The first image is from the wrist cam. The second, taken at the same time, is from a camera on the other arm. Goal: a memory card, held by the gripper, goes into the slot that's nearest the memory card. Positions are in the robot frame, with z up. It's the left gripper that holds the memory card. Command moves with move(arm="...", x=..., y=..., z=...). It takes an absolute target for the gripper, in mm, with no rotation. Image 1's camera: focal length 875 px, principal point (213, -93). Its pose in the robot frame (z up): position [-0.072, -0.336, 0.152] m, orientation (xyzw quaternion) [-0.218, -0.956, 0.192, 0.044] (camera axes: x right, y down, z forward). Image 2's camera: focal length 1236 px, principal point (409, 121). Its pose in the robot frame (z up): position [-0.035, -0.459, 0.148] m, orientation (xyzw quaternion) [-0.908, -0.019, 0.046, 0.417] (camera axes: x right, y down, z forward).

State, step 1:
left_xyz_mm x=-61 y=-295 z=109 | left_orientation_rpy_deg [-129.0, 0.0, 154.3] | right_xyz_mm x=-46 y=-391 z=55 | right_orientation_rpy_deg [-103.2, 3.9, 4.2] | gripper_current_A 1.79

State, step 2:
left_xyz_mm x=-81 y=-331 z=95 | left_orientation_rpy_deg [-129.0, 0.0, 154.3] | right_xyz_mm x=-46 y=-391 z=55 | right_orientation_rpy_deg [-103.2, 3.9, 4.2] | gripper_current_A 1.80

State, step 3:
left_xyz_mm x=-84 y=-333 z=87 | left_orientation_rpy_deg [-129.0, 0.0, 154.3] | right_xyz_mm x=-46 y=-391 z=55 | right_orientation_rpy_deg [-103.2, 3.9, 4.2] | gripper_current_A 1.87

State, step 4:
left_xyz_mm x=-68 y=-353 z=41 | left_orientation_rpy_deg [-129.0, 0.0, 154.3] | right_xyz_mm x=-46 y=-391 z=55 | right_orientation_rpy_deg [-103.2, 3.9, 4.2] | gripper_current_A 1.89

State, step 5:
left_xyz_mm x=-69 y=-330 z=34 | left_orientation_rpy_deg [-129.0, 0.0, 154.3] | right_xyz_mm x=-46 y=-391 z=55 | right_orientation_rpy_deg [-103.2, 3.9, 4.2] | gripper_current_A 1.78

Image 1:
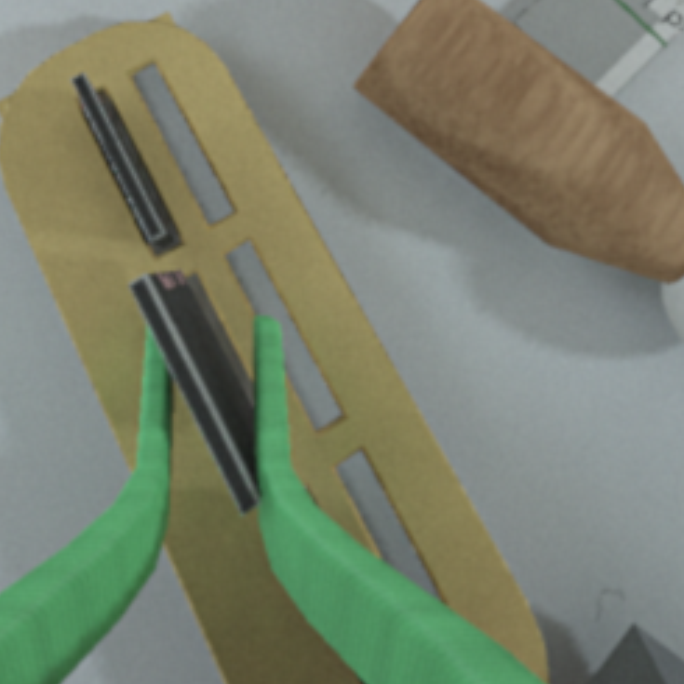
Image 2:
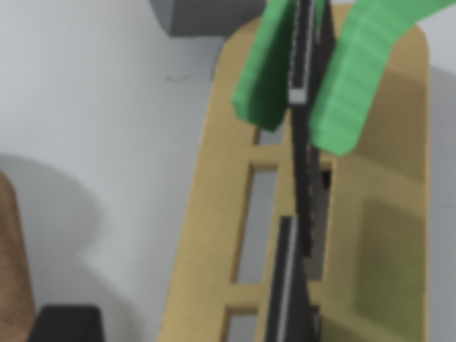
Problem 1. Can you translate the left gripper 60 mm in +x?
move(arm="left", x=-9, y=-330, z=34)
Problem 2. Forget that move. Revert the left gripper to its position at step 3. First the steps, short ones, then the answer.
Now at x=-69 y=-330 z=34
Move by x=-15 y=-3 z=53
x: -69 - 15 = -84
y: -330 - 3 = -333
z: 34 + 53 = 87
So: move(arm="left", x=-84, y=-333, z=87)
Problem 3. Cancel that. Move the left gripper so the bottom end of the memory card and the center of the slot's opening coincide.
move(arm="left", x=-69, y=-328, z=28)
